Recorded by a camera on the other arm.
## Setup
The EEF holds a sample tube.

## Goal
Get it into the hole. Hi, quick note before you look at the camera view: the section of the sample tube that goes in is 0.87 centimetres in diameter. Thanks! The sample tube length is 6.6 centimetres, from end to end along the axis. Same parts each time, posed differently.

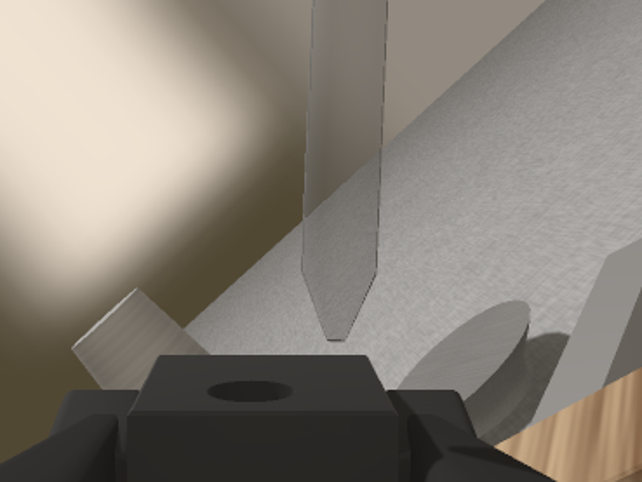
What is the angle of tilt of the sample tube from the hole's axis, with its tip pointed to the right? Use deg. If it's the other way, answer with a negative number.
-2
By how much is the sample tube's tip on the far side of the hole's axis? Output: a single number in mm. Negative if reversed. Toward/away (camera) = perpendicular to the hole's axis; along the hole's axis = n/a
-2.4
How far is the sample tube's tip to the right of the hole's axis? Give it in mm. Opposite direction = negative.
9.9
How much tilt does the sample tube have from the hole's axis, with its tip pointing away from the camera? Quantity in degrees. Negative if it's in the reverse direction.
-2

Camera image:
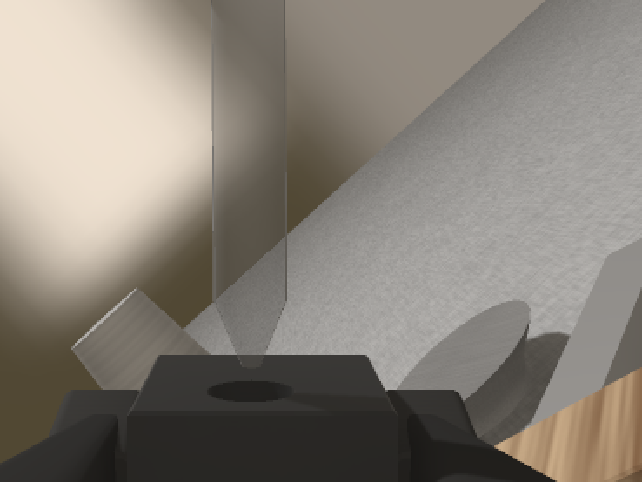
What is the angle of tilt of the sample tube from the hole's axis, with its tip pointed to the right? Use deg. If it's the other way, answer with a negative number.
0
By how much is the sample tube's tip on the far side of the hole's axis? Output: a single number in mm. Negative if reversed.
0.1
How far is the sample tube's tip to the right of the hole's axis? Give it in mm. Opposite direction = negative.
0.0
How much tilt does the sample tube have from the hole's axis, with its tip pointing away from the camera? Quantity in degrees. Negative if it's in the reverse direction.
0

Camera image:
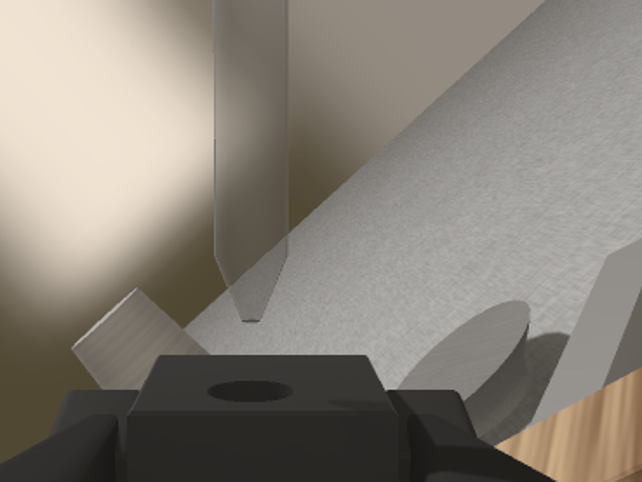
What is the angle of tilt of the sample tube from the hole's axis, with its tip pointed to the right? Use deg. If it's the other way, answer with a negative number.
0
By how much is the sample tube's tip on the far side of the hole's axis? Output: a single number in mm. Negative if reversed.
0.0
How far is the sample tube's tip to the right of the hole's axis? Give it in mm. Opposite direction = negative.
0.0
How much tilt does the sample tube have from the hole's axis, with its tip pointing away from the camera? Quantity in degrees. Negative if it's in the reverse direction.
0

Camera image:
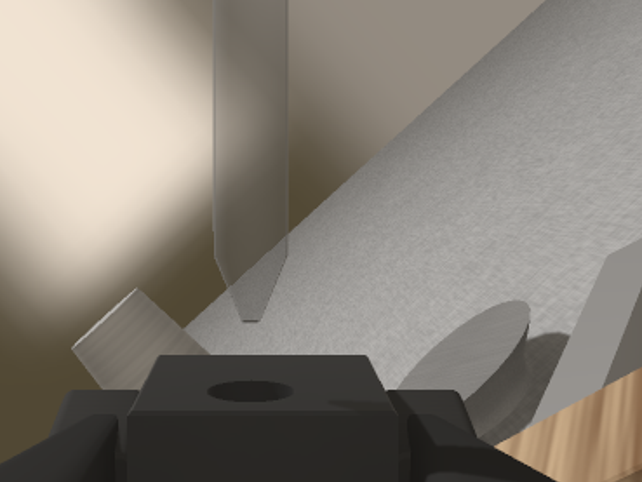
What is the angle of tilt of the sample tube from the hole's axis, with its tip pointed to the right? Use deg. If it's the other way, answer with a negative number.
0
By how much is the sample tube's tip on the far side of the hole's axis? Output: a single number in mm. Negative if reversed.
0.0
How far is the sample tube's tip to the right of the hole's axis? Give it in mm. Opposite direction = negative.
0.0
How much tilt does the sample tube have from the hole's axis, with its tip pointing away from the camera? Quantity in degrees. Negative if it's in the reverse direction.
0

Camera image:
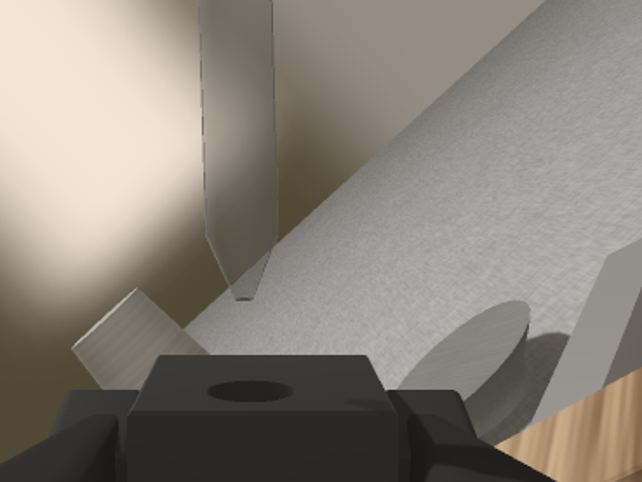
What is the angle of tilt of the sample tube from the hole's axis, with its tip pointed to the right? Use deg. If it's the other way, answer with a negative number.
2
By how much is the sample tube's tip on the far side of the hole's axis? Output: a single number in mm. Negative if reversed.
1.8
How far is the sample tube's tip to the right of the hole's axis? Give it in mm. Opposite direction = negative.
-0.8
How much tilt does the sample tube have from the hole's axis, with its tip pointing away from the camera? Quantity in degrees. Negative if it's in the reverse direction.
3
